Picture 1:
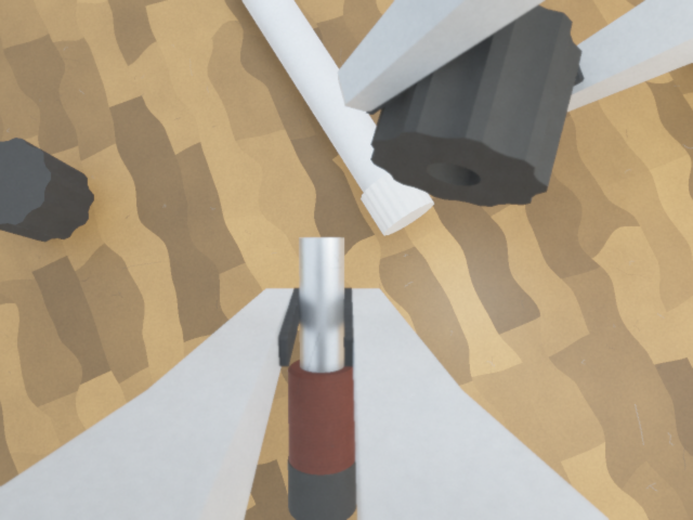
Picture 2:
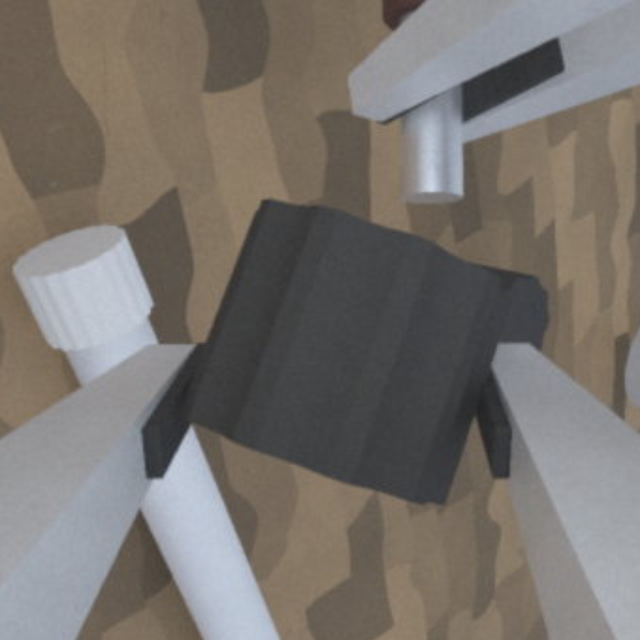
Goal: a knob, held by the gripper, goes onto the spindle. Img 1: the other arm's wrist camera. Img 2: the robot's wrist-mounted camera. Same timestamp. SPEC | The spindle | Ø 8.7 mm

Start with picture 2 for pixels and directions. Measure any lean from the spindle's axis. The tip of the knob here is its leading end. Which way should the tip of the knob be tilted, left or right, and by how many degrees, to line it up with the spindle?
Left, 19 degrees
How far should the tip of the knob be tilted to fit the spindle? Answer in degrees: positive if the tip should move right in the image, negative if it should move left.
-19°
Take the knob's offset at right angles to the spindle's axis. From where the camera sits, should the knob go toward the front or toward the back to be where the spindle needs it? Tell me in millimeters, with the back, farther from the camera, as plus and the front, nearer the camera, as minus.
+24 mm
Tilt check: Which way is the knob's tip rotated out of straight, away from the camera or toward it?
The tip is rotated 6° away from the camera.
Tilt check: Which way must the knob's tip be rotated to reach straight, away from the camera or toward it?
The tip must be rotated 6° toward the camera.
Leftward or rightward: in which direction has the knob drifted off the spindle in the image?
Leftward
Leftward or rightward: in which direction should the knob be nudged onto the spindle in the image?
Rightward
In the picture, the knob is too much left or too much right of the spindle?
Too much left
